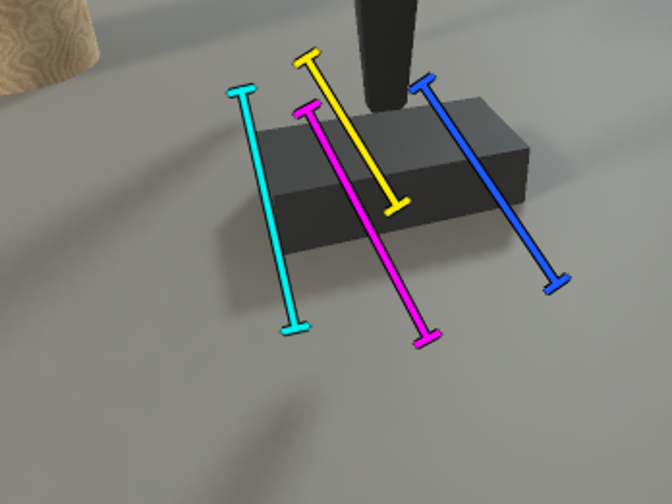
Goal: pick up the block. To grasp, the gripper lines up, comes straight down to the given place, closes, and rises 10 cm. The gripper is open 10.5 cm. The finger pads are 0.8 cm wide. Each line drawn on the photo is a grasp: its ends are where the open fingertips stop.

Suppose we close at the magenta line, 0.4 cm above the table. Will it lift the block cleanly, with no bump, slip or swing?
Yes.
